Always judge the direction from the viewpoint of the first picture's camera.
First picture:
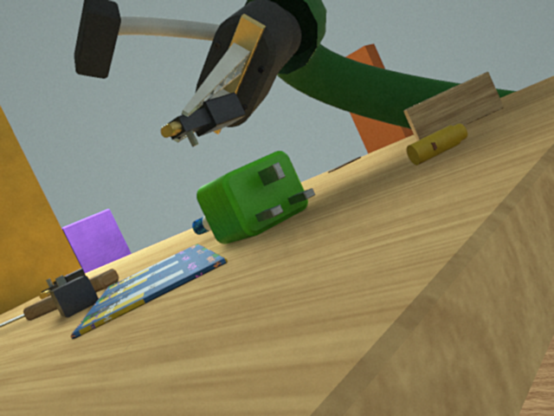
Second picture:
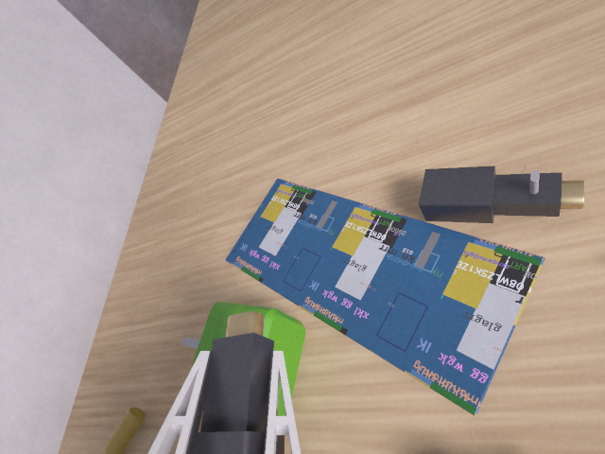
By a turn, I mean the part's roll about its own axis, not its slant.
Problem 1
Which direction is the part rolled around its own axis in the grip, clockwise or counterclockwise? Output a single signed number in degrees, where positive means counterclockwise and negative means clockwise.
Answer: -29
